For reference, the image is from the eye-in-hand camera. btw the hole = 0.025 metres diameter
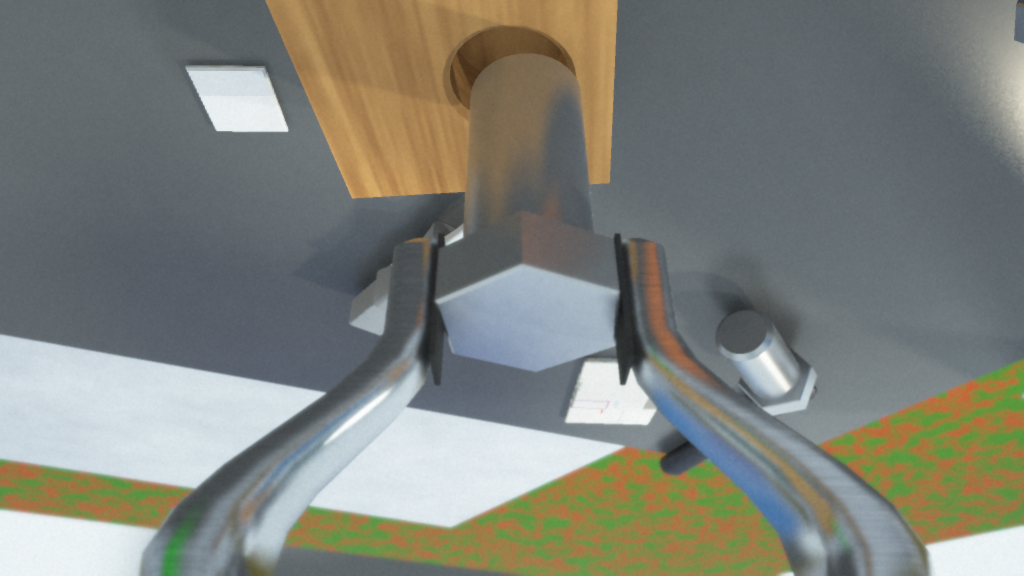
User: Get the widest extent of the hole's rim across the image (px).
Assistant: 119 px
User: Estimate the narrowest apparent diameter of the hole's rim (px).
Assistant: 96 px
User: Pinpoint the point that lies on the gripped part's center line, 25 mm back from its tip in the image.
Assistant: (527, 184)
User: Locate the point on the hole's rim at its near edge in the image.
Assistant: (508, 31)
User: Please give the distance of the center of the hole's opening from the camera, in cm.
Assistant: 14.6 cm
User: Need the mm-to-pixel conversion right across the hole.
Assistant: 4.8
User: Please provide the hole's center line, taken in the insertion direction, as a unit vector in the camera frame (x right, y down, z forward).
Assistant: [0.00, -0.84, 0.55]
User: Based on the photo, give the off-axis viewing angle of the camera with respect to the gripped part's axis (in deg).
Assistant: 39°
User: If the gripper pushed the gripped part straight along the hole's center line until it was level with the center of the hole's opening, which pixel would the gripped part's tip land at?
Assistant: (525, 80)
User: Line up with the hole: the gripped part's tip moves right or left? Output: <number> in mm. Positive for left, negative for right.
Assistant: 3.4
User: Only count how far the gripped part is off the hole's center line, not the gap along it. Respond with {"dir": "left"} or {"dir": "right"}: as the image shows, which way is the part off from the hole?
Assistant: {"dir": "right"}
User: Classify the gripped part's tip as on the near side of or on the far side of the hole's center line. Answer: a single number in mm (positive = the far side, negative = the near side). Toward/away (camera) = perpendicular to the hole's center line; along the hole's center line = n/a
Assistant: -0.8
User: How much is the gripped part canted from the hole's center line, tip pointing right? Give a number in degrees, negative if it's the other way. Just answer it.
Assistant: 0
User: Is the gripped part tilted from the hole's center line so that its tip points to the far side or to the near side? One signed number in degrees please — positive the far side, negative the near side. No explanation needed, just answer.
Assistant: 2
